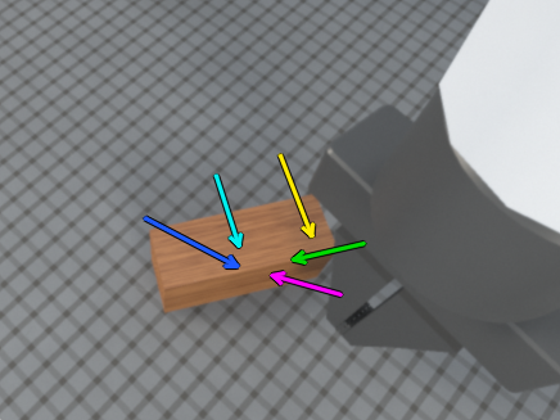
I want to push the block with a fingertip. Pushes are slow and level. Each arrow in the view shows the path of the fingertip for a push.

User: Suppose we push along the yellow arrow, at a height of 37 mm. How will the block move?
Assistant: It slides, and turns clockwise by about 30° (seen from above).
